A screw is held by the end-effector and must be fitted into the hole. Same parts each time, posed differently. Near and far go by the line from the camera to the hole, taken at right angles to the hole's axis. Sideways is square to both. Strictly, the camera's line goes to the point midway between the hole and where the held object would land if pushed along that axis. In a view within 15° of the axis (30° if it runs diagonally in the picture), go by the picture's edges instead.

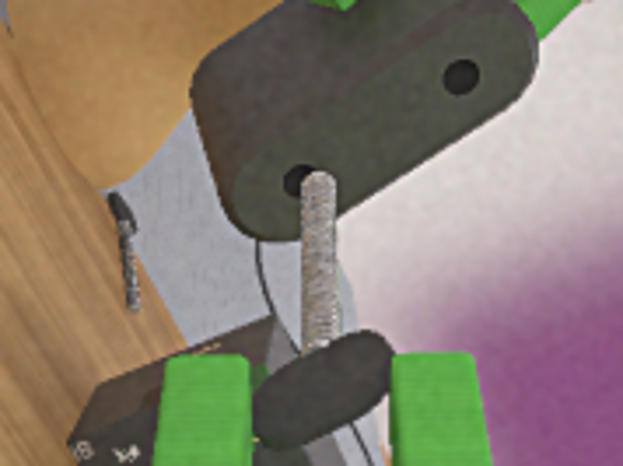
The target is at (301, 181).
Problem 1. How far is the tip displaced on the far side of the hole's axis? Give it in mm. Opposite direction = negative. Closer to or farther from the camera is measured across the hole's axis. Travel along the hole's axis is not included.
-5
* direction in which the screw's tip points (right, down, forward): [0.00, -0.58, 0.81]

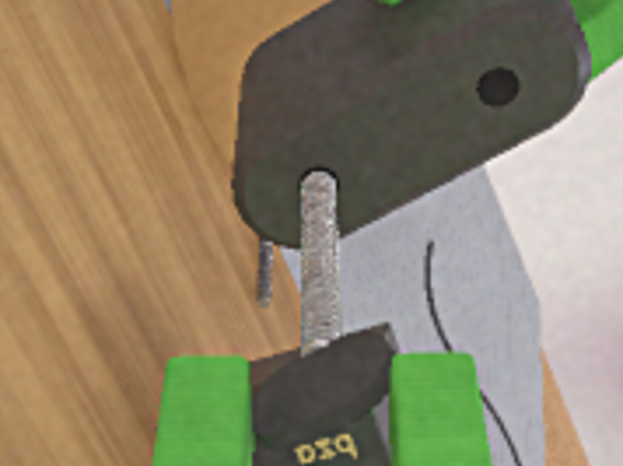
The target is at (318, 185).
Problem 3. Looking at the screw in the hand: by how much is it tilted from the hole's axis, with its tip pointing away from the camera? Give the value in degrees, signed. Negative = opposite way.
0
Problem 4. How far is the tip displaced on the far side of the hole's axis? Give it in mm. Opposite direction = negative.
0
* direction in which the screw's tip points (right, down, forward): [0.00, -0.58, 0.81]

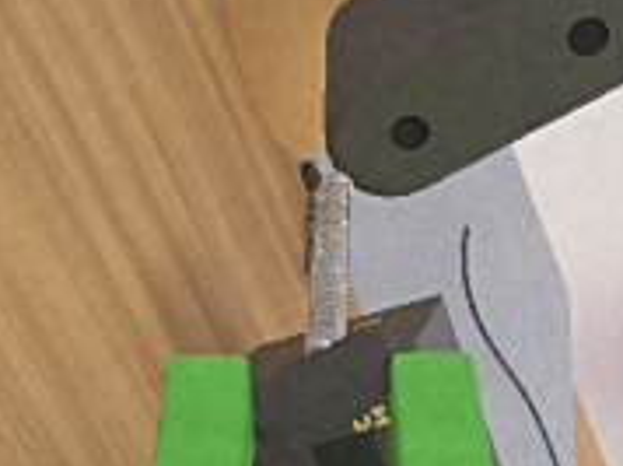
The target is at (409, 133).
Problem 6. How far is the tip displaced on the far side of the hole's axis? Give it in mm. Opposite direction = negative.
2
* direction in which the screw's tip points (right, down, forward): [0.06, -0.58, 0.81]

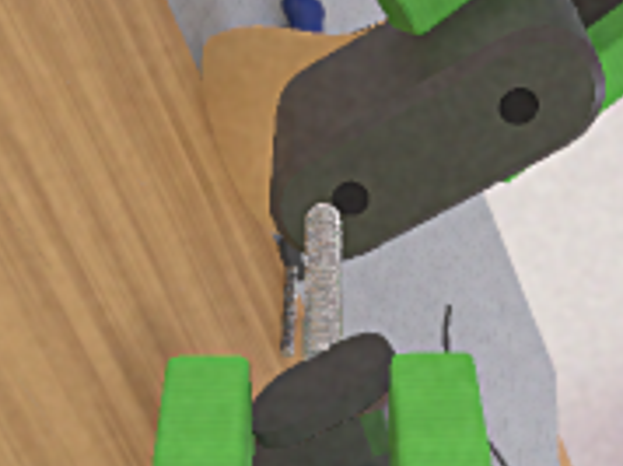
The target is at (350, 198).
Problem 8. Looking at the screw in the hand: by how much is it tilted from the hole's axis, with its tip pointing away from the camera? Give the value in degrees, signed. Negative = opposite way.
2
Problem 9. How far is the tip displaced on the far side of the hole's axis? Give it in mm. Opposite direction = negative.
-2
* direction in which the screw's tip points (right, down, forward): [0.02, -0.49, 0.87]

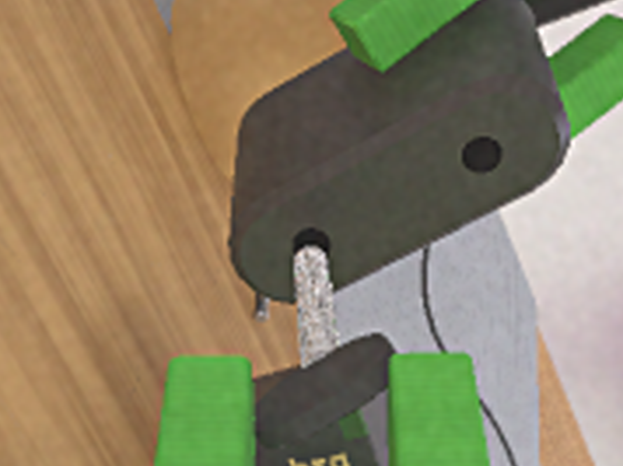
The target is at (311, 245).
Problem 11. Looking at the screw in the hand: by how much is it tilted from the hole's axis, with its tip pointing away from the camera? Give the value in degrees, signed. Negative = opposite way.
14
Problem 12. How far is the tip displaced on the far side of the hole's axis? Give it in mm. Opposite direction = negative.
0
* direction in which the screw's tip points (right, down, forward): [-0.02, -0.37, 0.93]

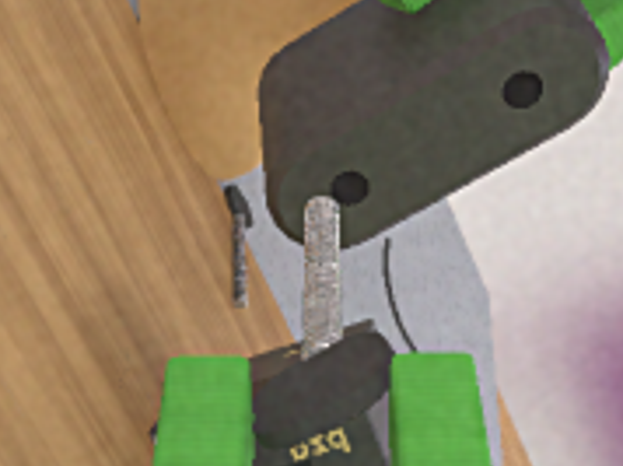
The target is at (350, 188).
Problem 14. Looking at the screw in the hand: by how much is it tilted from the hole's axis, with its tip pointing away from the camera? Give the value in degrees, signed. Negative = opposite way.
5
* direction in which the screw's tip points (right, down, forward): [0.01, -0.51, 0.86]

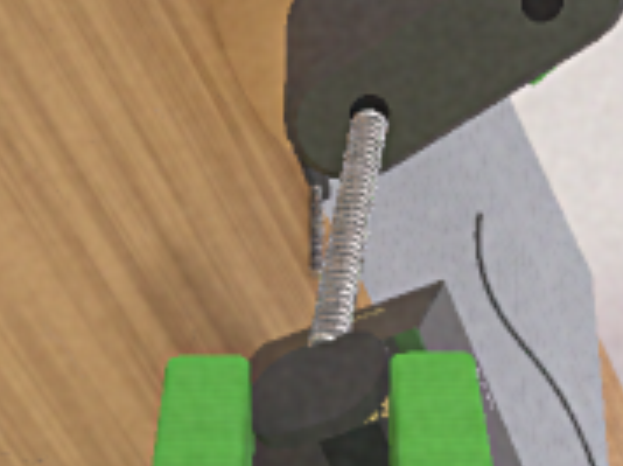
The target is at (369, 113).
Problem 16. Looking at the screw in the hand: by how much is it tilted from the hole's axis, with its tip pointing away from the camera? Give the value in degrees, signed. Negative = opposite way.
-12
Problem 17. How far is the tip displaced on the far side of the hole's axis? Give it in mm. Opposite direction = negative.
-3
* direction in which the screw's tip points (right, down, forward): [0.15, -0.73, 0.66]

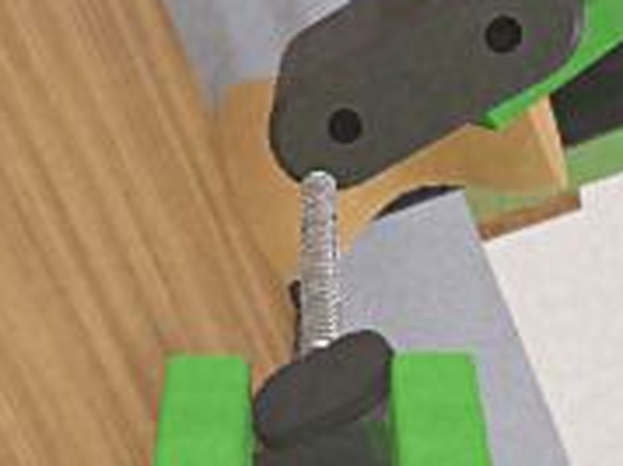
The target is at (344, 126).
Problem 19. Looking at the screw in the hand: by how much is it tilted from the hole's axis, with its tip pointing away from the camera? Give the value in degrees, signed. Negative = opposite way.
-9
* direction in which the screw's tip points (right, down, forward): [0.00, -0.58, 0.81]
